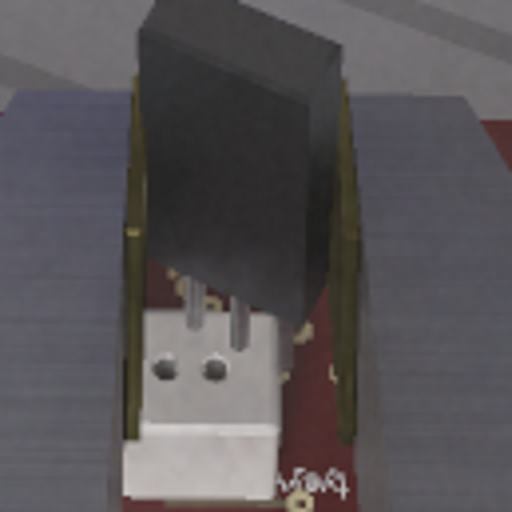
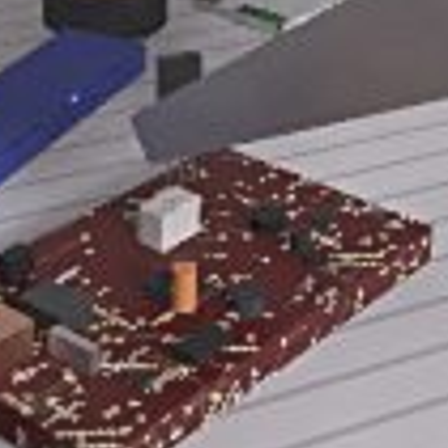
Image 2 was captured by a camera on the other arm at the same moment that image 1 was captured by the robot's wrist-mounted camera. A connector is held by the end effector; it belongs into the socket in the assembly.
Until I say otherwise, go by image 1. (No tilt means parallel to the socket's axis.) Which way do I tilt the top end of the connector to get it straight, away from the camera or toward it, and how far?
Toward the camera, 4 degrees

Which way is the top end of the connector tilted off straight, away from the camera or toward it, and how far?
Away from the camera, 4 degrees

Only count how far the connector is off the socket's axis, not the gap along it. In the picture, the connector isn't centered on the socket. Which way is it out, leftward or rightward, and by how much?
Rightward, 3.8 mm

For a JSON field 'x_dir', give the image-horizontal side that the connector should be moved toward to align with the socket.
left

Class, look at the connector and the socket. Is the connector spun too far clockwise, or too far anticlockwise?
clockwise

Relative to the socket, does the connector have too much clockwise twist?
Yes.

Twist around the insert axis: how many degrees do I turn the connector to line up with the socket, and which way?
26°, counterclockwise

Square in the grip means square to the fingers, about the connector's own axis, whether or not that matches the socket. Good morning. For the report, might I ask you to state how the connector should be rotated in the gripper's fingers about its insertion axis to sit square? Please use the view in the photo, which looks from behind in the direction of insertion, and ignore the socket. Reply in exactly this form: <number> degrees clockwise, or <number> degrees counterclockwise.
26 degrees counterclockwise

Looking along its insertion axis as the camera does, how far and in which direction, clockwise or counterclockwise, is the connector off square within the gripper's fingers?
It's 26° clockwise off square in the fingers.
